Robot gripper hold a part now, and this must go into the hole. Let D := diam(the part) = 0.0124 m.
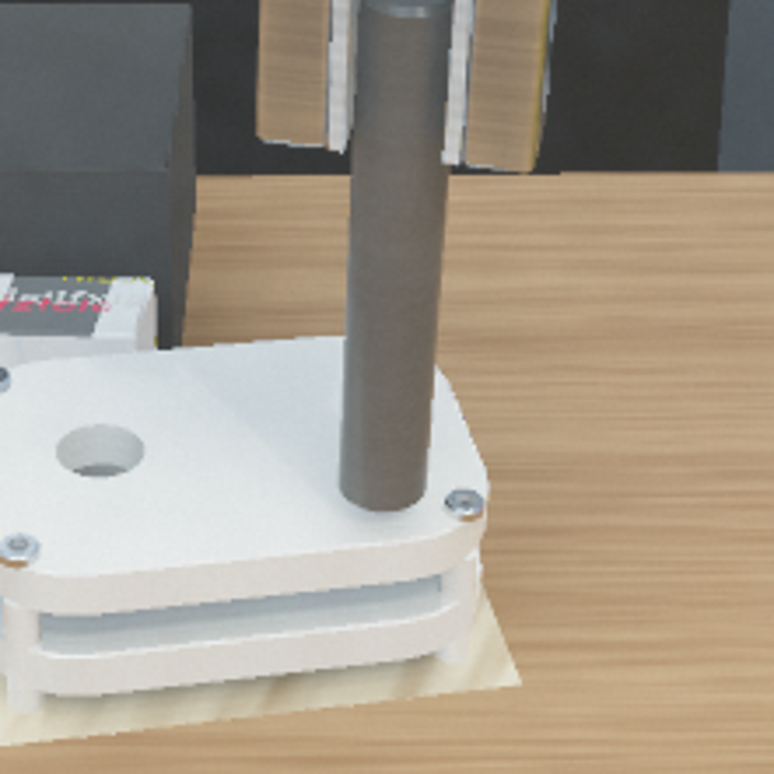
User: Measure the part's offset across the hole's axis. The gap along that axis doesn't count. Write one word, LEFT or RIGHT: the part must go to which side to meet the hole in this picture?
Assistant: LEFT

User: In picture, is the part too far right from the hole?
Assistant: Yes

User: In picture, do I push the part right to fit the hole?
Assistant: No

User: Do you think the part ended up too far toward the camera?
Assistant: Yes

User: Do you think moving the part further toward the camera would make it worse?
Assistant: Yes

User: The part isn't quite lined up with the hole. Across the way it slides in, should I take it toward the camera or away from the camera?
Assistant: away
